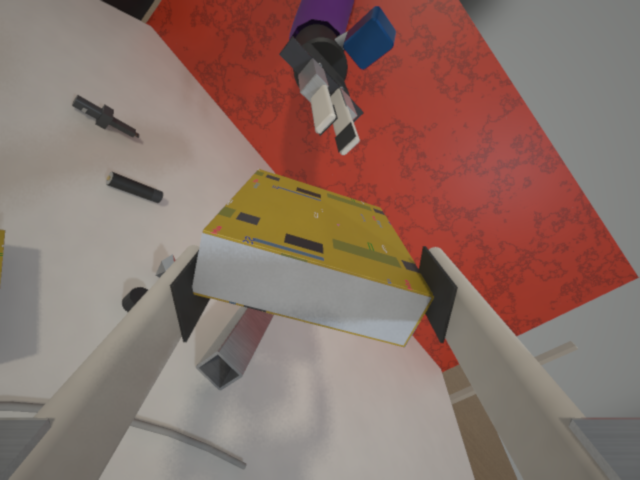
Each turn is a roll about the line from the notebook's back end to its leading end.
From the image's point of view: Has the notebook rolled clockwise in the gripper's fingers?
yes
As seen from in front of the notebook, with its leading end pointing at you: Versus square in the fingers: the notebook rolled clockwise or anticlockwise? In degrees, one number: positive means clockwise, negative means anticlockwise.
-17
